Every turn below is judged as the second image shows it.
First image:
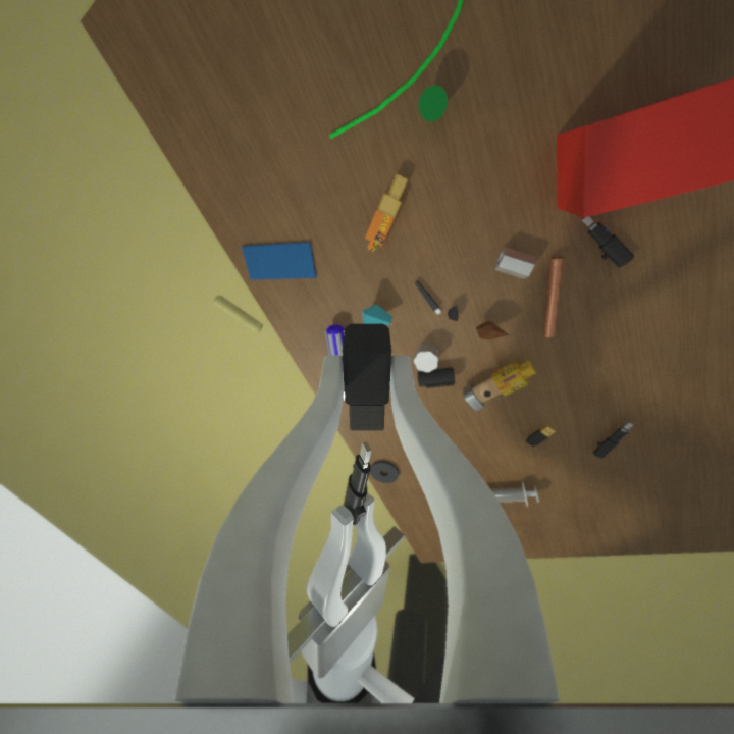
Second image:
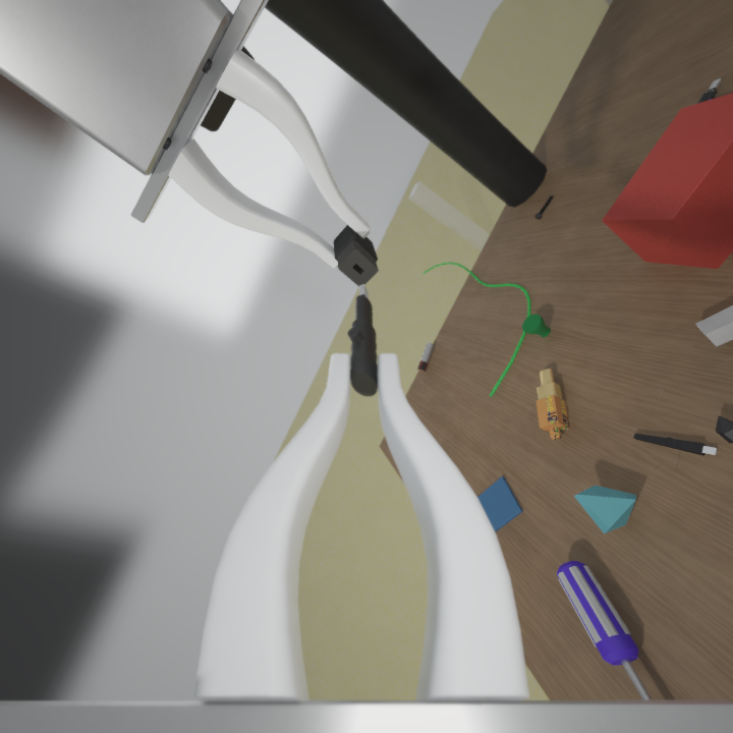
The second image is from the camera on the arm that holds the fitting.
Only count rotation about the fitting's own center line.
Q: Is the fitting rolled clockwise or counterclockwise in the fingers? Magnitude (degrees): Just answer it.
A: 22° counterclockwise
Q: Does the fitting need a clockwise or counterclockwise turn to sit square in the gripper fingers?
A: Clockwise
